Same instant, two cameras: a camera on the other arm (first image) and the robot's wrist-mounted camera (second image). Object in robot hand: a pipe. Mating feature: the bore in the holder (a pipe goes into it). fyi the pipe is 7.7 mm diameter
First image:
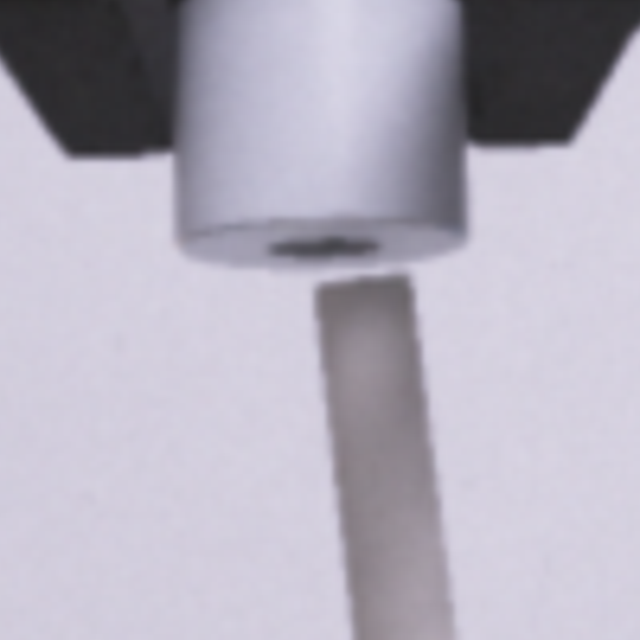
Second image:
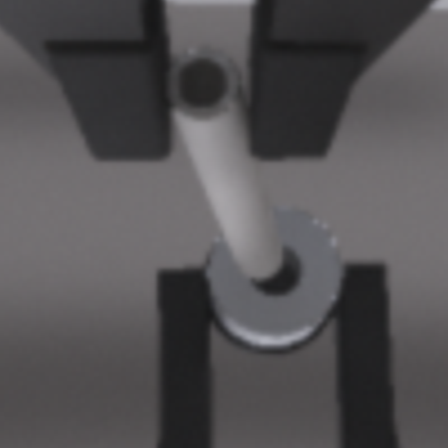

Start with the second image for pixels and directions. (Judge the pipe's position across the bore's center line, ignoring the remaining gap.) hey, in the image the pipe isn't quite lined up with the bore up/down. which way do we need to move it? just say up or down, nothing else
down
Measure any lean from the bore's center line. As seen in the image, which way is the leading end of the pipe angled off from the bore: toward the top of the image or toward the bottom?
bottom
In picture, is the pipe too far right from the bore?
No
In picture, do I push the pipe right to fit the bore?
Yes
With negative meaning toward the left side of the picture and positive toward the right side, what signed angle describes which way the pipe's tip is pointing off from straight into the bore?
+5°
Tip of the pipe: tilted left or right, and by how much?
Right by 5°
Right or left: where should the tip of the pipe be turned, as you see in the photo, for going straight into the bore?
left
